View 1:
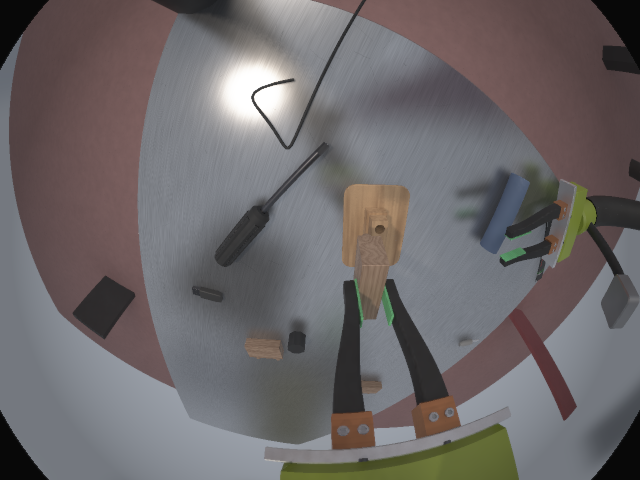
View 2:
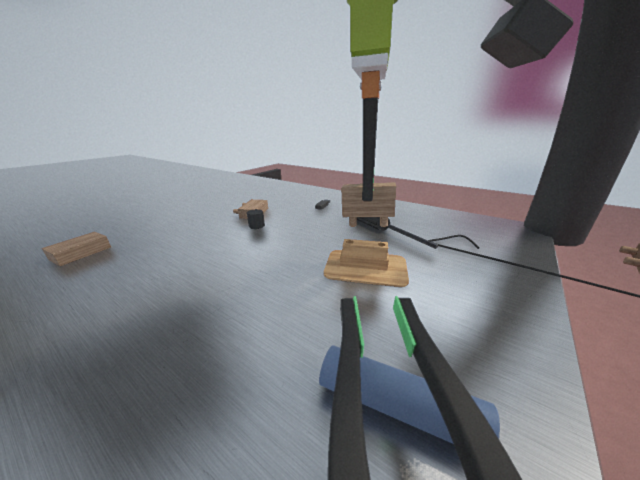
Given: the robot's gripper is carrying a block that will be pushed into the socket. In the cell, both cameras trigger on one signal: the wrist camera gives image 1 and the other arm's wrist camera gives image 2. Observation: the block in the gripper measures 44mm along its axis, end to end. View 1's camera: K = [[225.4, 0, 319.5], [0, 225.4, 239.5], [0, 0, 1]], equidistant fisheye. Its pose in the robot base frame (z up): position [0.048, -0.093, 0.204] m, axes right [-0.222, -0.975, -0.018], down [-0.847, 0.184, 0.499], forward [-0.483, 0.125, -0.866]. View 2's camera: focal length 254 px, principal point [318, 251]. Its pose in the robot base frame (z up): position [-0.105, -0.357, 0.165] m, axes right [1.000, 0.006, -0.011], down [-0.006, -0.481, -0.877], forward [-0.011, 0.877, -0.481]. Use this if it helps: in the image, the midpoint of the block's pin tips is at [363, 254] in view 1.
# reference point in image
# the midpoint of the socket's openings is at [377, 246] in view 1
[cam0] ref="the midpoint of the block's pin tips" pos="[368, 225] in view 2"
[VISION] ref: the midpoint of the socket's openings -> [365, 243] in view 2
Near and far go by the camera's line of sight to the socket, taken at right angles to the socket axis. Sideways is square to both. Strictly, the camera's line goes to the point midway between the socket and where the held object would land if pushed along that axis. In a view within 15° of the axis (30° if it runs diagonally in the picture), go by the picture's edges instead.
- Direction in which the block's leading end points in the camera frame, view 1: [0.05, -0.57, 0.82]
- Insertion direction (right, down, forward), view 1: [0.02, -0.50, 0.87]
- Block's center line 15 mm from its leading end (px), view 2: [368, 212]
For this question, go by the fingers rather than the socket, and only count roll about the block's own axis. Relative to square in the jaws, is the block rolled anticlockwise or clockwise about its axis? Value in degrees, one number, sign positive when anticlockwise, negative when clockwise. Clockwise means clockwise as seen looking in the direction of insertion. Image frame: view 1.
0
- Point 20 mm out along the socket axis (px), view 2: [367, 225]
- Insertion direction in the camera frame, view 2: [0.01, 0.88, 0.48]
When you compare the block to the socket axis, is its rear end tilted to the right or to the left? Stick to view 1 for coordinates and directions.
Left
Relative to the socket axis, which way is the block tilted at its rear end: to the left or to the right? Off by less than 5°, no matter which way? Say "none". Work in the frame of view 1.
none
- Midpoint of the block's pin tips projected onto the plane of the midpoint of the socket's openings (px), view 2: [367, 237]
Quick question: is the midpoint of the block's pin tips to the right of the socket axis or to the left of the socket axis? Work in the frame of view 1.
Left
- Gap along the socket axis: 14 mm
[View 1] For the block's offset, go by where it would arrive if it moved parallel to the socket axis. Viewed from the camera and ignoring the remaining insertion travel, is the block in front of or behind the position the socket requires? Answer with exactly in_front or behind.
in_front
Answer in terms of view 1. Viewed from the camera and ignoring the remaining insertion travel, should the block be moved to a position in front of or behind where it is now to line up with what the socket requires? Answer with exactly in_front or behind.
behind
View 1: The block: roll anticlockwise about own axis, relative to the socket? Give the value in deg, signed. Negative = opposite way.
0
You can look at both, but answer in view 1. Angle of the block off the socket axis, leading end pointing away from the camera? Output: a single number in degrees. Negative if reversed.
-4
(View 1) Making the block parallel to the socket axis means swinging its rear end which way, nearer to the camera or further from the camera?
Nearer
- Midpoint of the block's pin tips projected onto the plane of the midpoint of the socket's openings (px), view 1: [361, 245]
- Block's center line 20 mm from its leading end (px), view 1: [366, 271]
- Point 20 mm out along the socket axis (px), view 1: [382, 259]
